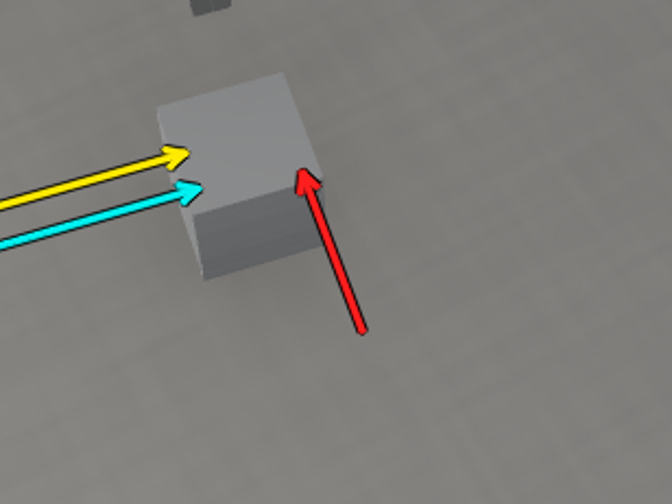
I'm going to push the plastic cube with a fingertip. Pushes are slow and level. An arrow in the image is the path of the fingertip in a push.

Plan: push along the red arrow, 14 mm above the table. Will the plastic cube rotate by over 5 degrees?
Yes
